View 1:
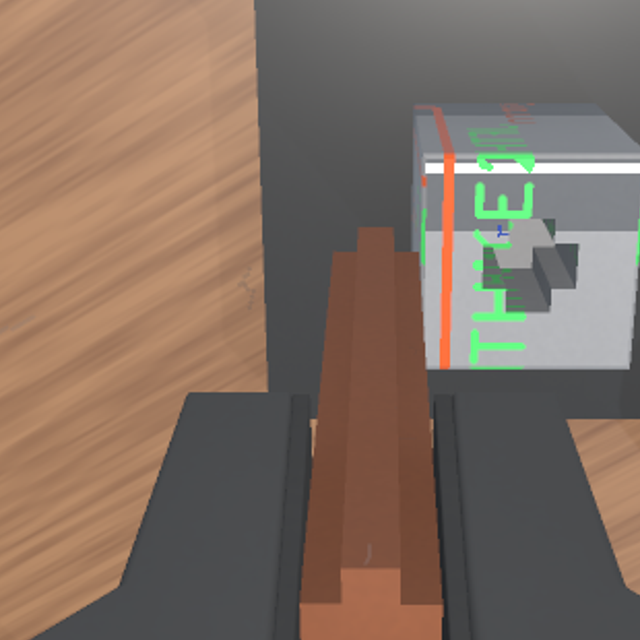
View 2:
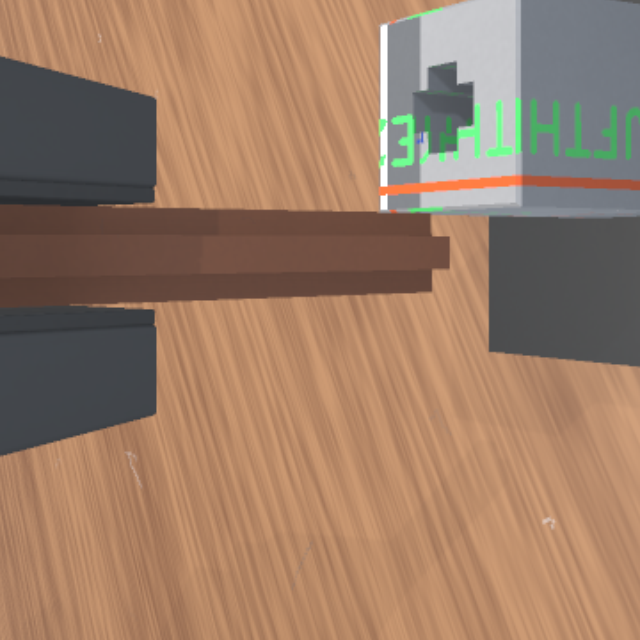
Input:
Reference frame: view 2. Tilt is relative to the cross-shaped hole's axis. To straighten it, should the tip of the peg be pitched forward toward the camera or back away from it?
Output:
The tip should be pitched forward toward the camera.
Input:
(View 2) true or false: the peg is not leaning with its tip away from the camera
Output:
false
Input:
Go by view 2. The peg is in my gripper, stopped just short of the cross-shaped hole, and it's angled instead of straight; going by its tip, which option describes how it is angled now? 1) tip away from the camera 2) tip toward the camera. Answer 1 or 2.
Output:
1
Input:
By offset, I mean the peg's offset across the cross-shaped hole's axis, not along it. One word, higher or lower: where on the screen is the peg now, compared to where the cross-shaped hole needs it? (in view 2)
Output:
lower
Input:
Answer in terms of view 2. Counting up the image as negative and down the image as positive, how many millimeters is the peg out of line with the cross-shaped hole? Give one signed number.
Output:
+16.0 mm
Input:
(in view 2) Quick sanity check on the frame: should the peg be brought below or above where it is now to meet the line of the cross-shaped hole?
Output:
Above
